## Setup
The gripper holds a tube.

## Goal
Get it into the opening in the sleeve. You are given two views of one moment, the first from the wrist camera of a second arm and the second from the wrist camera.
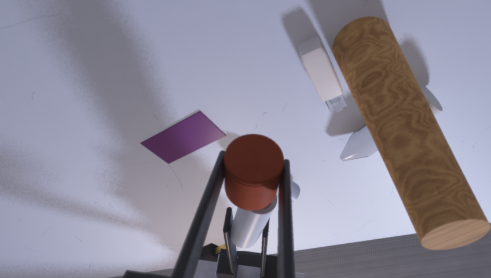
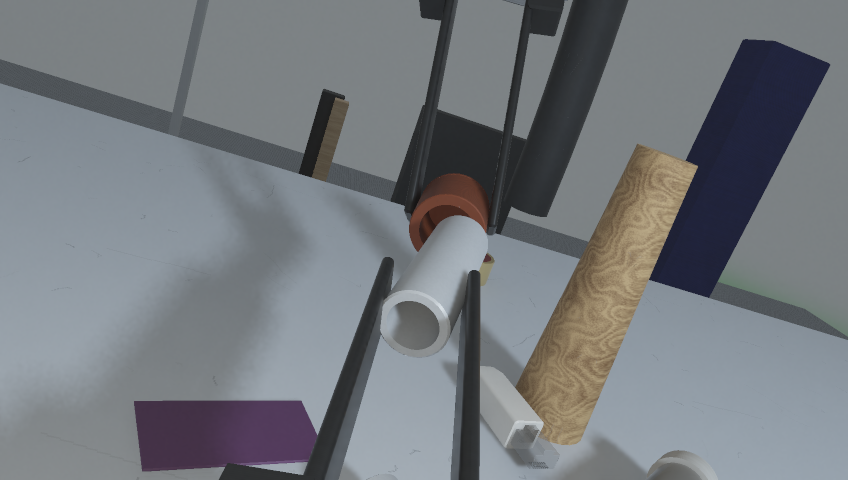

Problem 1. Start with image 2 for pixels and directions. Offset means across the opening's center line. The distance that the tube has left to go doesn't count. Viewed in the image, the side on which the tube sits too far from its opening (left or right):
Right

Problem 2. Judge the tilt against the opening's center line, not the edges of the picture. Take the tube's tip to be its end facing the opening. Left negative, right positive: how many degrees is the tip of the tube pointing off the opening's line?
6°
